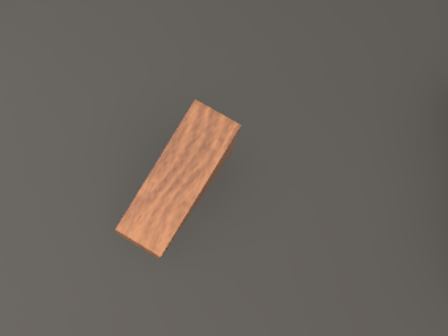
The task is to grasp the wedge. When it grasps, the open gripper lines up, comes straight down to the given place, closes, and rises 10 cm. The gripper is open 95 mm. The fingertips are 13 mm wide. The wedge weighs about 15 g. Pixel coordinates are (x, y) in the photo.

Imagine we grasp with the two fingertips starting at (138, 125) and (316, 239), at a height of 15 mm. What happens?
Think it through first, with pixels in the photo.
Way in: clear.
The fingers overlap it by 8 mm from their tips.
Width at the pads: 23 mm
Once gripped, the pads press on it head-on.
Weight: about 15 g
Center of mass: (186, 169), 3 mm horizontally from the middle of where it's gripped
The pads can hold that.
Answer: It's held firmly, and lifts cleanly.
